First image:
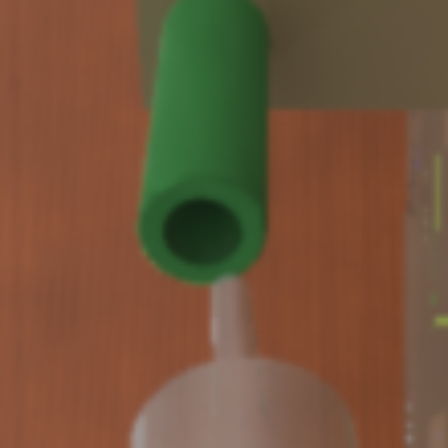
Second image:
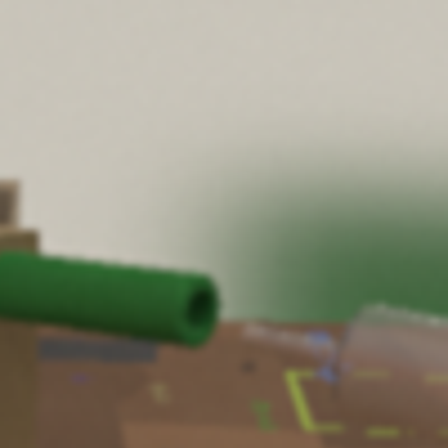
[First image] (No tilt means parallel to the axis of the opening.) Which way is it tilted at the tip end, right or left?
left

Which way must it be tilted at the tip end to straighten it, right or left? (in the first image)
right

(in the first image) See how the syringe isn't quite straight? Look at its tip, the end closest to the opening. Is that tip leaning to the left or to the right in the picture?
Left

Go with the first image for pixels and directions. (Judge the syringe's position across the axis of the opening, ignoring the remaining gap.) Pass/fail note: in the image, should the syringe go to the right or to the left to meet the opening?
To the left
